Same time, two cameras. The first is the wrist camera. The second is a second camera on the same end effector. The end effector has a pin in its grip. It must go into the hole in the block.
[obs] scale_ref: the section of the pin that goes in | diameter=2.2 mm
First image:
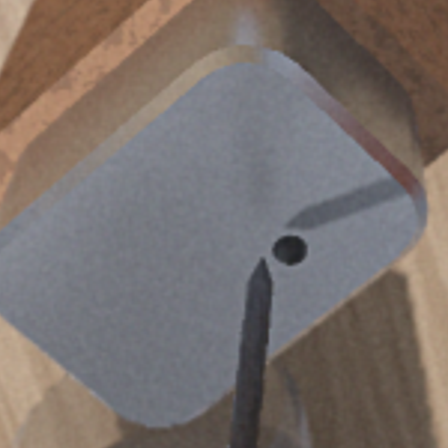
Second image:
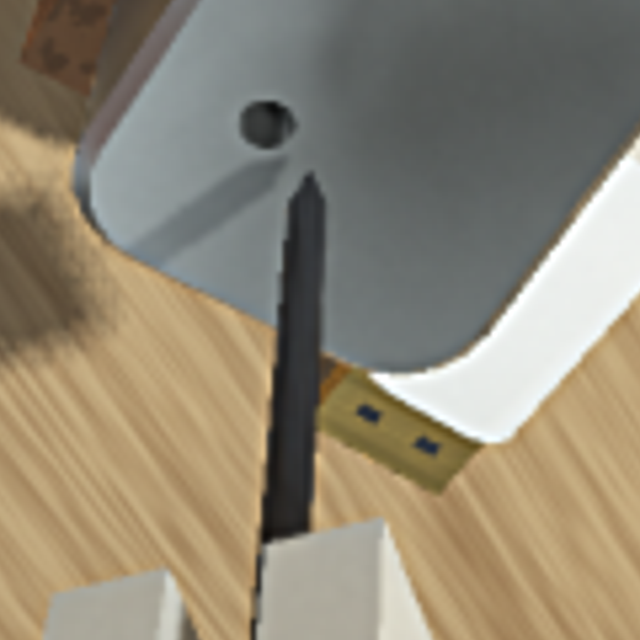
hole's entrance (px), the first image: (290, 250)
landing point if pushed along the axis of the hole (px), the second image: (313, 136)
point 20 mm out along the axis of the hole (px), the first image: (284, 417)

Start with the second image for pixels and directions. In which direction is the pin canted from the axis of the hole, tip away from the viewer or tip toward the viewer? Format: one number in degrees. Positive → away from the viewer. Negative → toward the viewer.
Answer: 3
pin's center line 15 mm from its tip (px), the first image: (249, 391)
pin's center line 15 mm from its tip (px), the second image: (297, 364)

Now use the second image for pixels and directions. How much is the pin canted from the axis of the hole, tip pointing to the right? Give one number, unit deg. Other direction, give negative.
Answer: -1
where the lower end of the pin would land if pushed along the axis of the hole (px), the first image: (264, 236)
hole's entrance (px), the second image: (266, 124)
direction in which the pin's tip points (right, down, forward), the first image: [0.03, -0.38, 0.92]
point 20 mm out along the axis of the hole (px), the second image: (232, 395)
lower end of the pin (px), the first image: (262, 258)
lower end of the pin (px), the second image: (310, 173)

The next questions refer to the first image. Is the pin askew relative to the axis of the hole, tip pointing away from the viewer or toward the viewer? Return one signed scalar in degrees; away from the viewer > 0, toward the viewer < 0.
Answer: -3

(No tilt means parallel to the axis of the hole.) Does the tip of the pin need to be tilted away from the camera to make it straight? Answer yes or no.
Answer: yes
